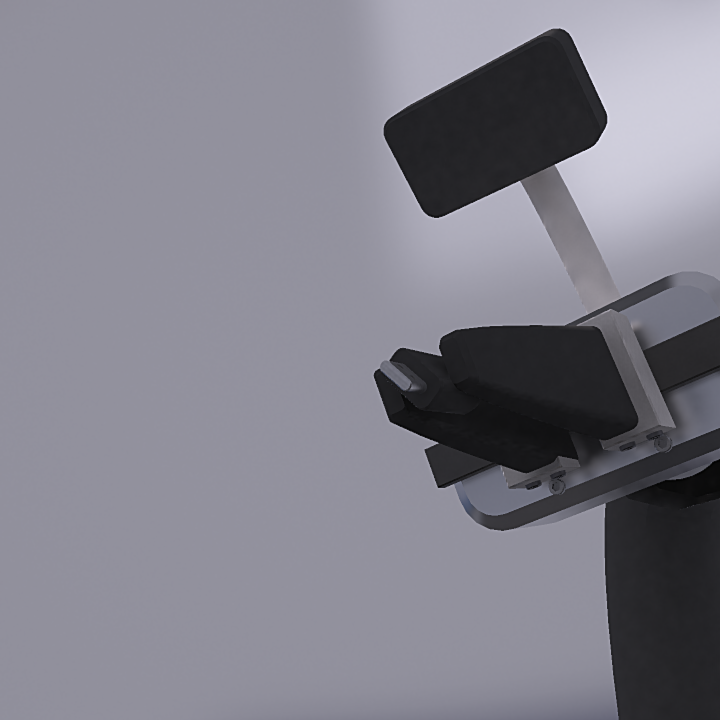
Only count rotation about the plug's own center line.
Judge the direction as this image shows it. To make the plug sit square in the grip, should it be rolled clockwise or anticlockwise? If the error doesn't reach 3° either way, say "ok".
Clockwise

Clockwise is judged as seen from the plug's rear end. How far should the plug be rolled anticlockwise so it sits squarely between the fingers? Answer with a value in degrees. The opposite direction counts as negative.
29
